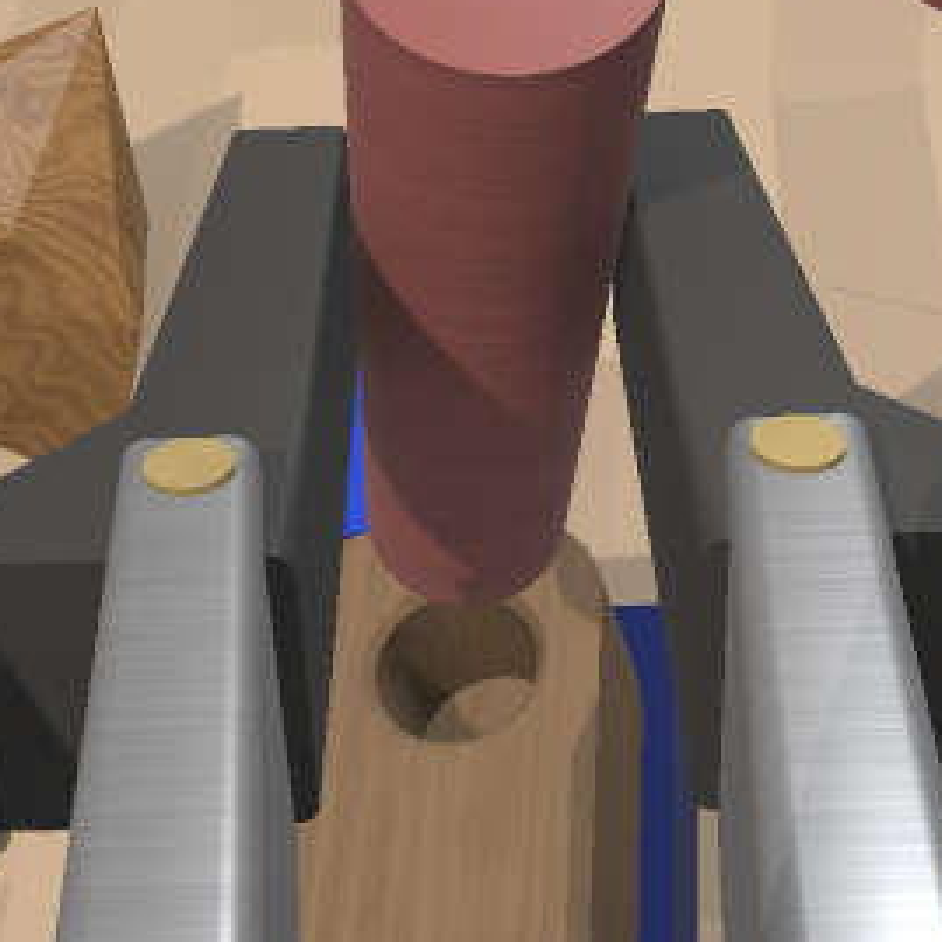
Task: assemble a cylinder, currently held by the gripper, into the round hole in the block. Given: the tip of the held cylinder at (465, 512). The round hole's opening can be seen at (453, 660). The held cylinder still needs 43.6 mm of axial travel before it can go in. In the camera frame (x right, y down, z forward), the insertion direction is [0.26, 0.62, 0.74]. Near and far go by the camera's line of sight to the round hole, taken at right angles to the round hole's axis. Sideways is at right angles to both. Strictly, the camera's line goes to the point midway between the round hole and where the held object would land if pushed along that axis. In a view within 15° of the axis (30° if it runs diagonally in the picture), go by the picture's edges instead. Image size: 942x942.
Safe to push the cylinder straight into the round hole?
Not yet. Tilt the cylinder's tail end 10° left and 16° to the far side, pivoting on its tip. Shift the cylinder 8 mm left and 14 mm to the far side. Then slide it straight in.
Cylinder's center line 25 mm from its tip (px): (474, 391)
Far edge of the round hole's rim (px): (424, 597)
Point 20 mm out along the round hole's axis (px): (408, 571)
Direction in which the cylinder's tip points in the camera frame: [-0.01, 0.48, 0.88]
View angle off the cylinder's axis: 24°
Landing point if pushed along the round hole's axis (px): (559, 725)
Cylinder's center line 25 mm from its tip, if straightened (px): (395, 349)
